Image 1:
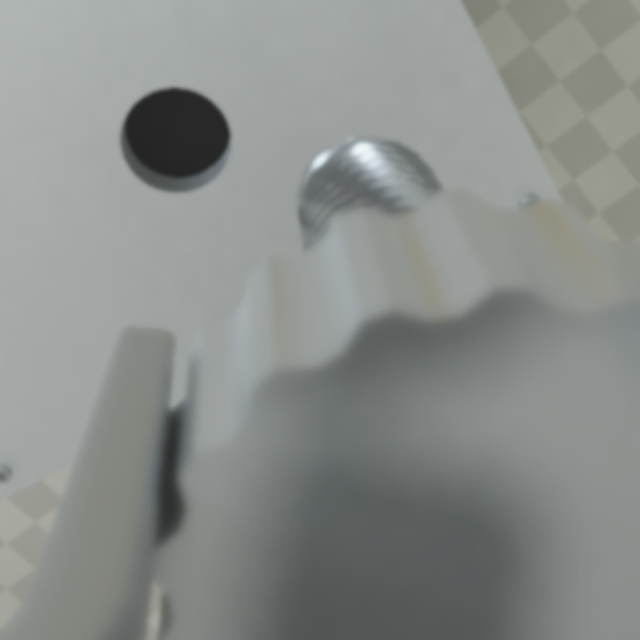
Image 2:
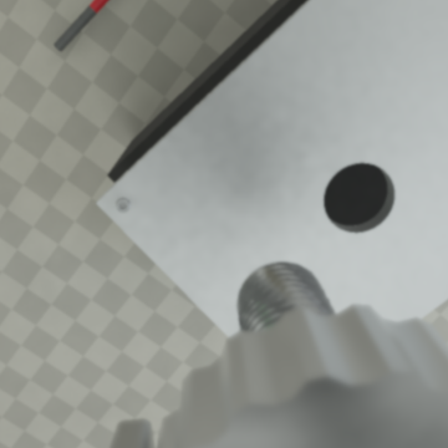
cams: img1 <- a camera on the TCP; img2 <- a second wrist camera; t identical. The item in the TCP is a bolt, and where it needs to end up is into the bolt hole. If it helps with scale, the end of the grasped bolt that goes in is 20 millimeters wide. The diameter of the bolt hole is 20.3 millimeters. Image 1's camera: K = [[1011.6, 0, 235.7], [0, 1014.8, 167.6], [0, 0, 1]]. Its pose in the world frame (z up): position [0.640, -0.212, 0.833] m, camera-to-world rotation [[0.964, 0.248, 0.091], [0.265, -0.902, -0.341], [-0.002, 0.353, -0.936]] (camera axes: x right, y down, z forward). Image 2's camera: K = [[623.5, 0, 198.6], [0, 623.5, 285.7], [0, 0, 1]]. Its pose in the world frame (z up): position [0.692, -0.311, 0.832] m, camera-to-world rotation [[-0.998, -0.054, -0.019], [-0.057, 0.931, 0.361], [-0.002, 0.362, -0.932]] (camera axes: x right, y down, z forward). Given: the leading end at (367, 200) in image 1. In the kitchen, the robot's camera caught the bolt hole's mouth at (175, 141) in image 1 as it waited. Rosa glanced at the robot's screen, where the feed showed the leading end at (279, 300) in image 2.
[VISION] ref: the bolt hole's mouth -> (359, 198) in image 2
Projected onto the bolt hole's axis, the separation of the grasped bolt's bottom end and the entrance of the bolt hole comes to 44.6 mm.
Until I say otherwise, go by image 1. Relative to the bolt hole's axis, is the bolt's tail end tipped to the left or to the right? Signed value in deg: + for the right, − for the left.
0

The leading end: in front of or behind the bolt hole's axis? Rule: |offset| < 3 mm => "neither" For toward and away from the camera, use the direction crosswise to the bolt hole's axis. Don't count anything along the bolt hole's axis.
In front

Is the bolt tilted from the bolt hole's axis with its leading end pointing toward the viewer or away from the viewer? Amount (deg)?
Away, 1°
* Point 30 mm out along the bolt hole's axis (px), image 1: (164, 205)
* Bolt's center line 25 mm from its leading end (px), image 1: (393, 281)
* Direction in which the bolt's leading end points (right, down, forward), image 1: [0.00, -0.34, 0.94]
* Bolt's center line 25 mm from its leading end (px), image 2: (295, 353)
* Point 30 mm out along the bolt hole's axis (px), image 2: (389, 227)
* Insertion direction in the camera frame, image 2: [0.00, -0.36, 0.93]
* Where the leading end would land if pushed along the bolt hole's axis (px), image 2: (261, 241)
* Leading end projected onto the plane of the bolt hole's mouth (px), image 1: (337, 104)
